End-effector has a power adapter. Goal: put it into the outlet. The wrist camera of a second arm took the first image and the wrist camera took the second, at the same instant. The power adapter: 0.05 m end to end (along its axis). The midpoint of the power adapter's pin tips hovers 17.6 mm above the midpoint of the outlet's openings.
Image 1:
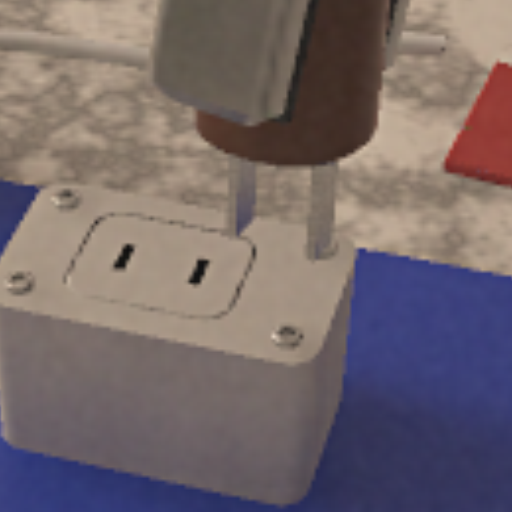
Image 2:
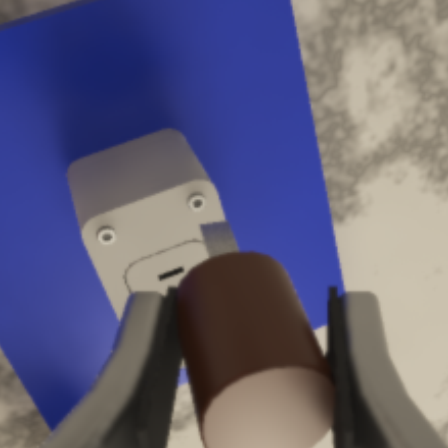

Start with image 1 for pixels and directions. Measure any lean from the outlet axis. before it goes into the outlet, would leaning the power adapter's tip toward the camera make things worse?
yes
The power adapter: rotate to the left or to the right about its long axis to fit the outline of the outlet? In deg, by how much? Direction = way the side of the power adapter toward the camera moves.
Right, 11°
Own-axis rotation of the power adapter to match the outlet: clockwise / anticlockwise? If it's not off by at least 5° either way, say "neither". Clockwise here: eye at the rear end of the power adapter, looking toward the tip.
Anticlockwise
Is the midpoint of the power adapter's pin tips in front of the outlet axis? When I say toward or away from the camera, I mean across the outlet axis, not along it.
Yes
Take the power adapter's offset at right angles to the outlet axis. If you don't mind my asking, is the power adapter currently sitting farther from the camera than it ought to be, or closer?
closer
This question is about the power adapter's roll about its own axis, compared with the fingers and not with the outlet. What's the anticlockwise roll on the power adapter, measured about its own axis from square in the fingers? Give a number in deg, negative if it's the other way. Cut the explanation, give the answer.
0
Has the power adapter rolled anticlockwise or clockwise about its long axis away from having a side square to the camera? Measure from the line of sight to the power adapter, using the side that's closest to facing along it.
Clockwise
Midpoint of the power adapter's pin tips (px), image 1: [279, 240]
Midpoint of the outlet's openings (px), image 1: [161, 264]
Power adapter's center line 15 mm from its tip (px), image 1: [284, 147]
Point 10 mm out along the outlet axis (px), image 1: [160, 213]
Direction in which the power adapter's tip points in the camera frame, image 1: [-0.01, 0.70, 0.71]
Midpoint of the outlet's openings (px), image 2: [177, 292]
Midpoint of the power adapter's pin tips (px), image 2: [215, 247]
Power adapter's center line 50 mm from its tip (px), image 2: [271, 419]
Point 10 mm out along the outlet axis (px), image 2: [187, 315]
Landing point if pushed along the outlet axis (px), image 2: [195, 209]
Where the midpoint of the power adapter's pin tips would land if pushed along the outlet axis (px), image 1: [274, 332]
